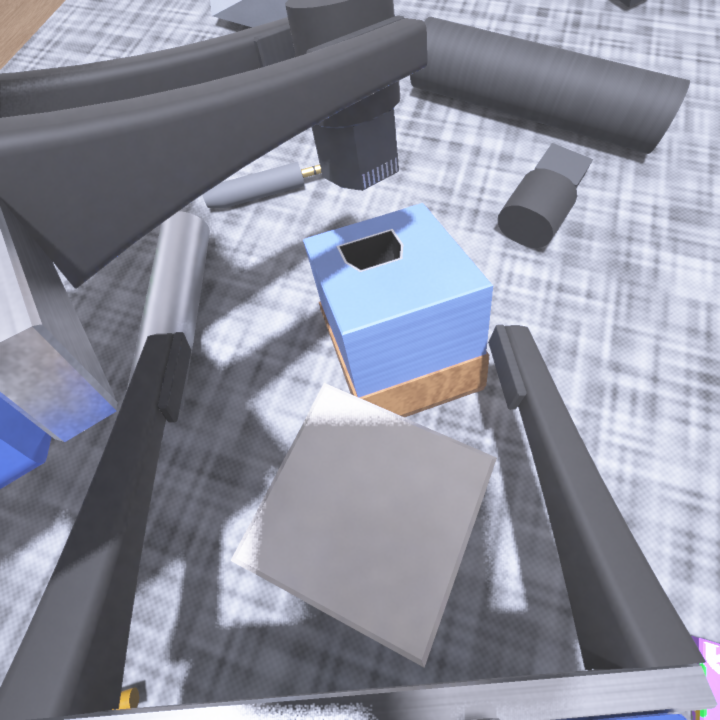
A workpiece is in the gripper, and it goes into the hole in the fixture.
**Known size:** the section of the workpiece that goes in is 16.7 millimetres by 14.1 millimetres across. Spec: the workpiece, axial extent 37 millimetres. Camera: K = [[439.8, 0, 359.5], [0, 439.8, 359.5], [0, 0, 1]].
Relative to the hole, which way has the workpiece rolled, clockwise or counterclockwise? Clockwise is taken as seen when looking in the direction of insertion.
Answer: counterclockwise
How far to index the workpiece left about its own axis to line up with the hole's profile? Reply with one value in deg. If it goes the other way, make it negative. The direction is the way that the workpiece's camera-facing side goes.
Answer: 20
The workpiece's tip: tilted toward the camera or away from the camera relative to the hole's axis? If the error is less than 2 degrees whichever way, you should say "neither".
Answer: neither
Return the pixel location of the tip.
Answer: (364, 173)
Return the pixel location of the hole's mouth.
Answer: (372, 251)
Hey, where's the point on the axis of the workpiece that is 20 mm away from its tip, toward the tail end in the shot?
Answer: (351, 86)
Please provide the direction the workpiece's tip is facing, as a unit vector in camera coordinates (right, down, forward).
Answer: [0.15, 0.65, 0.75]
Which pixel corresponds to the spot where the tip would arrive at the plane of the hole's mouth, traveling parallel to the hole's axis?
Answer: (375, 250)
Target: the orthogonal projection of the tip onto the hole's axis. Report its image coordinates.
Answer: (361, 174)
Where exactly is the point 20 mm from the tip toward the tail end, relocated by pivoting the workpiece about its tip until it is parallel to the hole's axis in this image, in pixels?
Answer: (351, 86)
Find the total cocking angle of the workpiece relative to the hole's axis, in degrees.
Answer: 0
